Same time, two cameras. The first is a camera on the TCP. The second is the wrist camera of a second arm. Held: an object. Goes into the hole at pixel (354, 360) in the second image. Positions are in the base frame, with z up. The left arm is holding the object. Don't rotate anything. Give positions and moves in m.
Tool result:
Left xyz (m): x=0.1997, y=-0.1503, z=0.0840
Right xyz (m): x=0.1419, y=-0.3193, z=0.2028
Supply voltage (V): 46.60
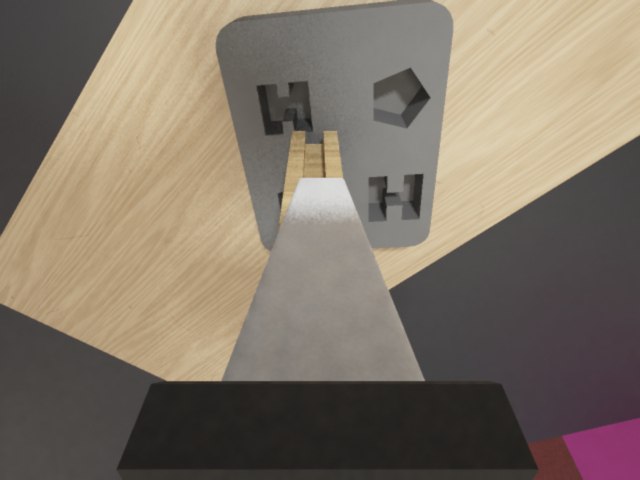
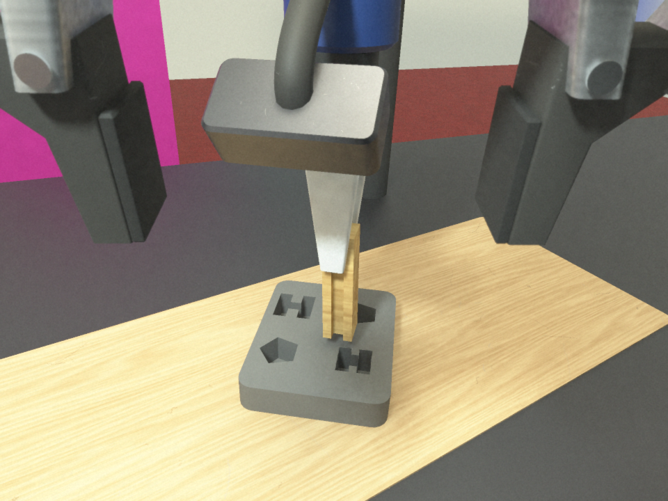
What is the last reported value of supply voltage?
46.60 V

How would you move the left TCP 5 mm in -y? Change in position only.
x=0.0000, y=-0.0050, z=0.0000

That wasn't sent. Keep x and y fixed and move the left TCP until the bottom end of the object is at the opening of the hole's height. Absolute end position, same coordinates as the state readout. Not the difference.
x=0.1997, y=-0.1503, z=0.0748
